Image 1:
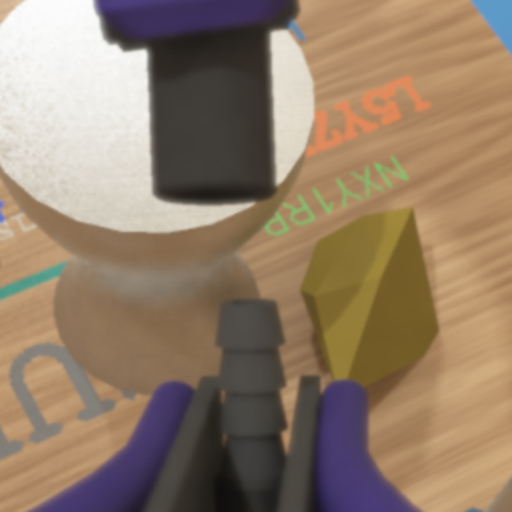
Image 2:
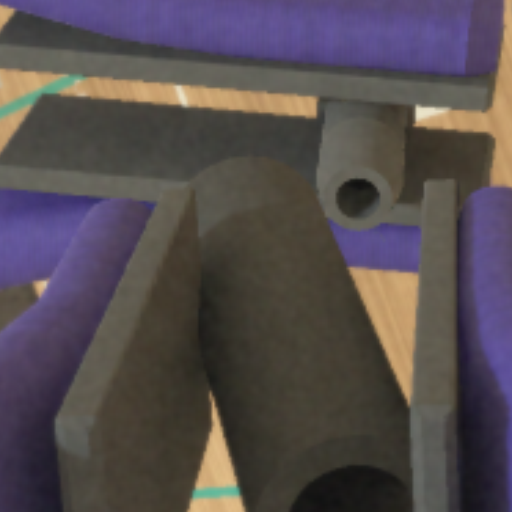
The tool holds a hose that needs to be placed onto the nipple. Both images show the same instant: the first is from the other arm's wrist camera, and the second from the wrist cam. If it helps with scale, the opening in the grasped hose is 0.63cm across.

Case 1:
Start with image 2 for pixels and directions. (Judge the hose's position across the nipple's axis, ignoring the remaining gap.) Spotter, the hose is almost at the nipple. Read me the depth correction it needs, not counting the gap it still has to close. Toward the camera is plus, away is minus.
-1 mm
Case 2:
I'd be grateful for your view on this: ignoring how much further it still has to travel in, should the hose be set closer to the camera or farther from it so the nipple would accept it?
farther
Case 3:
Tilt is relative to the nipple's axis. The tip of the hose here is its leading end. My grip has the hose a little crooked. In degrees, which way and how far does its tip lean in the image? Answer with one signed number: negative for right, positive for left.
13°
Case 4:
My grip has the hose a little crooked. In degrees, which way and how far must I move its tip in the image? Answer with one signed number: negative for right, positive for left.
-13°
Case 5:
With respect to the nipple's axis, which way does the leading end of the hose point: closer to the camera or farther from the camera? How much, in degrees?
2 degrees farther
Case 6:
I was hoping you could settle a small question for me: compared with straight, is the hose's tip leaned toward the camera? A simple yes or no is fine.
No
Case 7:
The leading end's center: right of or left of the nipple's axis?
Left
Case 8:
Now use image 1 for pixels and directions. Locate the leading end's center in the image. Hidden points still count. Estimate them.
(214, 196)
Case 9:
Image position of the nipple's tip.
(248, 302)
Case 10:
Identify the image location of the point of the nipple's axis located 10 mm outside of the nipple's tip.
(244, 180)
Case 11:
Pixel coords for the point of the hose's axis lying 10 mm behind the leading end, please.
(209, 65)
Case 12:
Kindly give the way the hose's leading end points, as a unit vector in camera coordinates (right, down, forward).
[0.03, 1.00, 0.03]
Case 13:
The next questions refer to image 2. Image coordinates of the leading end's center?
(245, 226)
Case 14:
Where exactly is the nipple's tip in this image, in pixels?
(357, 198)
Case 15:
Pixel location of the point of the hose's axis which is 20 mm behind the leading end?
(297, 371)
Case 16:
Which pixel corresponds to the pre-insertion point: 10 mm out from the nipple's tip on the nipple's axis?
(351, 262)
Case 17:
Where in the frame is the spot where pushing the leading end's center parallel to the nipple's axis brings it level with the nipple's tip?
(257, 168)
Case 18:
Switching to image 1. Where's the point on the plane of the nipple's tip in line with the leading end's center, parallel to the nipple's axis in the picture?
(220, 314)
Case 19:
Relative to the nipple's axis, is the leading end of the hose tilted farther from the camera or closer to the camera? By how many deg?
13 degrees closer
